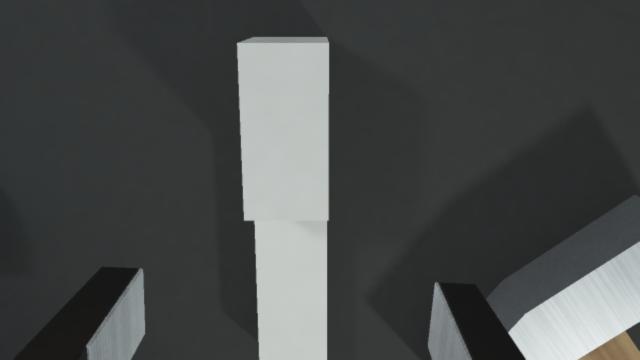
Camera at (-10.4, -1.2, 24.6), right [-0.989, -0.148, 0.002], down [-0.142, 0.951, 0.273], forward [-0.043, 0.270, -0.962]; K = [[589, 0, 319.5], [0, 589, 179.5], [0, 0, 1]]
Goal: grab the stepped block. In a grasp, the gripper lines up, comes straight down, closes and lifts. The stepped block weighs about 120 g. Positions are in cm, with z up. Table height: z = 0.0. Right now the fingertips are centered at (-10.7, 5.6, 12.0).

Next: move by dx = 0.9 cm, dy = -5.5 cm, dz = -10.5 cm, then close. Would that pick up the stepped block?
Yes

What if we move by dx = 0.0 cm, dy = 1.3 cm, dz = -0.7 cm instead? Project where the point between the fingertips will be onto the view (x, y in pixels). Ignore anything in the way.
(282, 341)

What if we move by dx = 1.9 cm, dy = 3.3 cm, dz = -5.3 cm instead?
(227, 312)

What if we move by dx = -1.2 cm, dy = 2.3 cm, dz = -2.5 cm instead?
(324, 341)

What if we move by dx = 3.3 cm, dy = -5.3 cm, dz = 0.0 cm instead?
(167, 63)

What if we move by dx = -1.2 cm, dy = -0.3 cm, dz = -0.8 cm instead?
(339, 286)

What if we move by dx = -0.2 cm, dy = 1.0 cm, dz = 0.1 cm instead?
(289, 347)
